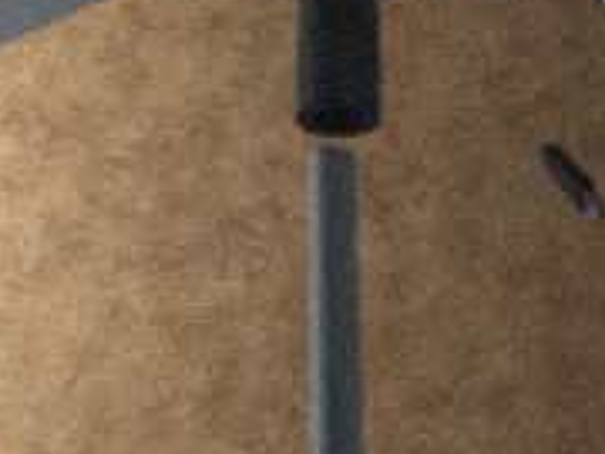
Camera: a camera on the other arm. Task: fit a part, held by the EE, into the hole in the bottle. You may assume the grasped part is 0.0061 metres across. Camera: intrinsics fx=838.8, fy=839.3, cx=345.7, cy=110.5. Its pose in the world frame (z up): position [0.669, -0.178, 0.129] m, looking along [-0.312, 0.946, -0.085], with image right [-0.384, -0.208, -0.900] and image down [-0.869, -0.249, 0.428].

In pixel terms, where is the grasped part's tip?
(332, 153)
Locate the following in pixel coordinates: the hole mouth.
(338, 120)
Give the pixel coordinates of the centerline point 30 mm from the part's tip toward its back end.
(336, 393)
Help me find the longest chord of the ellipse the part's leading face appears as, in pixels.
46 px
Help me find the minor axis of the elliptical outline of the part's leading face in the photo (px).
14 px
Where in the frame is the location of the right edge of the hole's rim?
(365, 120)
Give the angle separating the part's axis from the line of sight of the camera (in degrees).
73 degrees
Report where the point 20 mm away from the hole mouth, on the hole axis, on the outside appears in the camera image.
(339, 261)
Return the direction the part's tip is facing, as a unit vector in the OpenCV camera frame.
[-0.02, -0.94, 0.35]
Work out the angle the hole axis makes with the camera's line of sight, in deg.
64 degrees
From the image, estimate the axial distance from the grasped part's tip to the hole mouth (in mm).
6 mm
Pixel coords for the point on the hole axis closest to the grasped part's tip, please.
(338, 162)
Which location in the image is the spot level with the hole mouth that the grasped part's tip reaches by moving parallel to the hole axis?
(332, 110)
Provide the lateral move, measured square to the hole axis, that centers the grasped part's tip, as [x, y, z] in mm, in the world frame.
[-2.2, 2.0, -0.4]
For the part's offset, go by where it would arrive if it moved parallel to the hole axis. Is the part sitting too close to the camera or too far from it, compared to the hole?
Too close
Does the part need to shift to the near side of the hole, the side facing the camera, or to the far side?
far
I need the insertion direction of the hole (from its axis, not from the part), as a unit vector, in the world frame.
[0.64, 0.64, -0.41]
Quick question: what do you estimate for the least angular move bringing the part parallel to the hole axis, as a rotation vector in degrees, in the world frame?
[2, 2, 6]
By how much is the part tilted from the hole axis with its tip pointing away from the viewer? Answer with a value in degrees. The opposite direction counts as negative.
-6
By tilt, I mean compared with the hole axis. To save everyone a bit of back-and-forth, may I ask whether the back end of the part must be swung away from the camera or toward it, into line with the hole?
Toward
